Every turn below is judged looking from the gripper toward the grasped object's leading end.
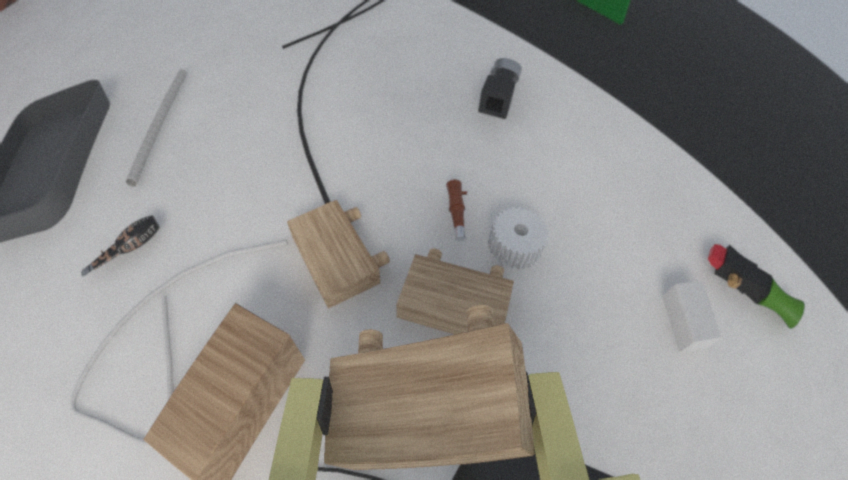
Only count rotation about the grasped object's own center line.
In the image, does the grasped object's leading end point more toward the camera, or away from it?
away

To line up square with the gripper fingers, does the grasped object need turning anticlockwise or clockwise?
clockwise
